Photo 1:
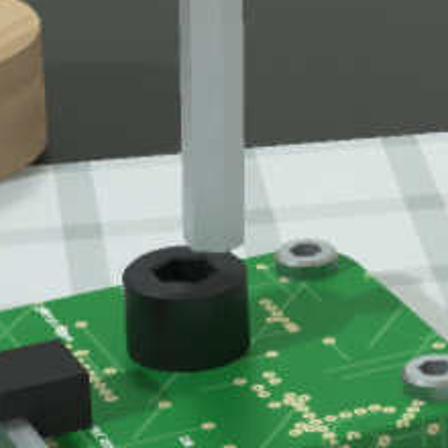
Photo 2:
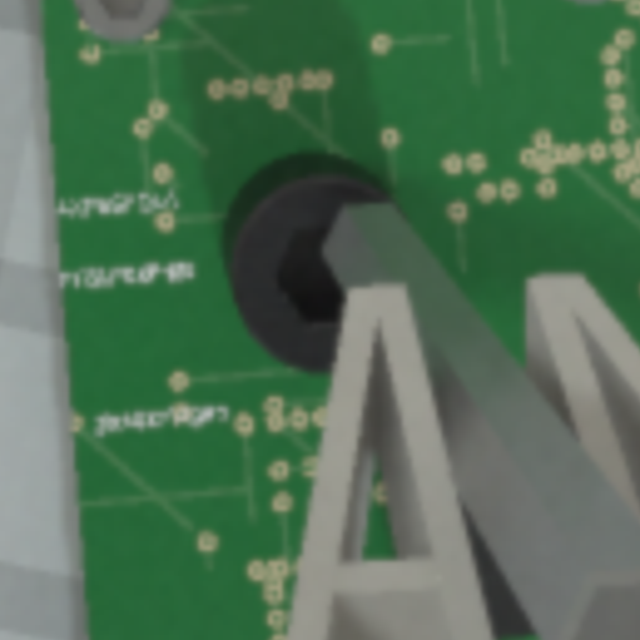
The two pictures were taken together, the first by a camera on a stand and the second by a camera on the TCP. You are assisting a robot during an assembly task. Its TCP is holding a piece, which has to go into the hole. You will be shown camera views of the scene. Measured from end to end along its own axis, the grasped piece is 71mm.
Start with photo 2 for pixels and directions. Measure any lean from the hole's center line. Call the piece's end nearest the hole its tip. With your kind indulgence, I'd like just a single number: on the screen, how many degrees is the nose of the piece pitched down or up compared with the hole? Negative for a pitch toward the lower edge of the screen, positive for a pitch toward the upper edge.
-2°

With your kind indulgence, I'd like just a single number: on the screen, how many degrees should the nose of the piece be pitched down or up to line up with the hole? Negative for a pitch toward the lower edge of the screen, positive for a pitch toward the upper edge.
+2°

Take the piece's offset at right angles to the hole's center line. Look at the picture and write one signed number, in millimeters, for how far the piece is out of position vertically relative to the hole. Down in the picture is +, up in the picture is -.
-2.4 mm

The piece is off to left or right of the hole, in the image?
Right
